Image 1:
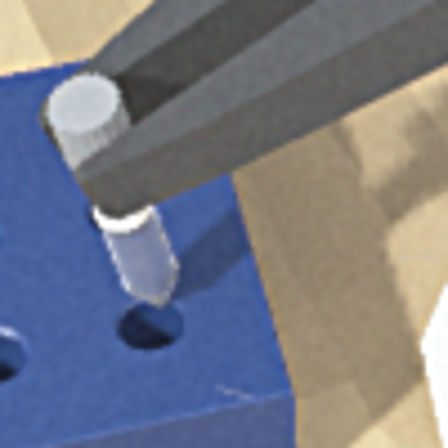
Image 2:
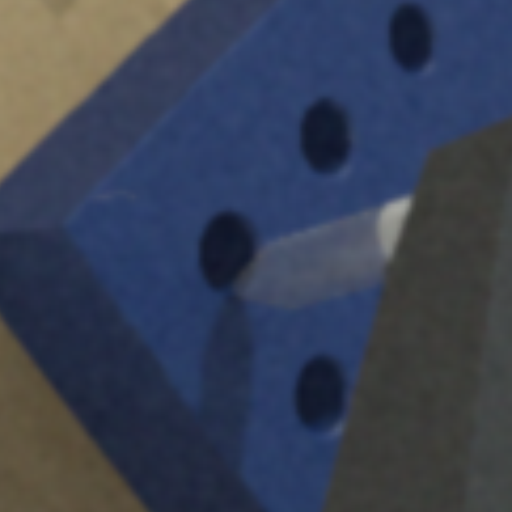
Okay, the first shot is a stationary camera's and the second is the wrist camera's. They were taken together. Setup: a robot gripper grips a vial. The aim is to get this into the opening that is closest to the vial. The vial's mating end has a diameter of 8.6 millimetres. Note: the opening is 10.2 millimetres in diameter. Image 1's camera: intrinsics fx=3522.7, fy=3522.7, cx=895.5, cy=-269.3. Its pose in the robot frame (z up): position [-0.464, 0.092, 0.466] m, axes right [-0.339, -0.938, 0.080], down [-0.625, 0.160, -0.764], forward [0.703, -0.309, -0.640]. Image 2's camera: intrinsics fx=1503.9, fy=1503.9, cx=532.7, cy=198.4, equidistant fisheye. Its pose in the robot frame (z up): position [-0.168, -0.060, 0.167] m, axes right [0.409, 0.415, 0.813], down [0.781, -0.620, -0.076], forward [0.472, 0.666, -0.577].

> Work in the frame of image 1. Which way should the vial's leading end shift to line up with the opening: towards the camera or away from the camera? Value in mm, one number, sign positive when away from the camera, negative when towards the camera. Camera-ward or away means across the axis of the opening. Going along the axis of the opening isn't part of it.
-3.9

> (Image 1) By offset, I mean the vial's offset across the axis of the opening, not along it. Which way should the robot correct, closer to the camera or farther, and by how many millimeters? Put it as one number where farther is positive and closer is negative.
-3.9 mm

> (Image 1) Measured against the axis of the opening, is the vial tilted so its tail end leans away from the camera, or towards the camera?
towards

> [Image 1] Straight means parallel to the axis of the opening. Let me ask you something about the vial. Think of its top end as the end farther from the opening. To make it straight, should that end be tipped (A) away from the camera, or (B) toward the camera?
A

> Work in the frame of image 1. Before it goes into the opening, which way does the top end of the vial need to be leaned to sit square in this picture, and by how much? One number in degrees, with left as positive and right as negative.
-10°

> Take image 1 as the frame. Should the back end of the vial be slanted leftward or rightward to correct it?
It should be slanted rightward.

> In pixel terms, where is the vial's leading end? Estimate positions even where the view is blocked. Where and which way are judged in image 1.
(161, 301)

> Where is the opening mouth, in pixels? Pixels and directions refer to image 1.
(151, 322)

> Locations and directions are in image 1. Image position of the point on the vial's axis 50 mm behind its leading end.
(89, 118)

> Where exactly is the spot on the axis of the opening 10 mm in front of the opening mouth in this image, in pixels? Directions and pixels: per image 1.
(148, 280)

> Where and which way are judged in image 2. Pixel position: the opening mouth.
(231, 255)

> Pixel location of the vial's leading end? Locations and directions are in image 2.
(238, 288)

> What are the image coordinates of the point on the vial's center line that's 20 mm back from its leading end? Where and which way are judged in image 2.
(359, 252)

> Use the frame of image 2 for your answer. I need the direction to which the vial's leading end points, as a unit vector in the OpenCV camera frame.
[-0.84, 0.25, 0.49]

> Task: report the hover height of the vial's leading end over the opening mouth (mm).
0.4 mm

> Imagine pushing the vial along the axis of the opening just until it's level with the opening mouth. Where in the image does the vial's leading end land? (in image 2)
(236, 288)

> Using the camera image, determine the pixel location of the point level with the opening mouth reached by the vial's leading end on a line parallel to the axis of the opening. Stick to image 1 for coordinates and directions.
(161, 302)
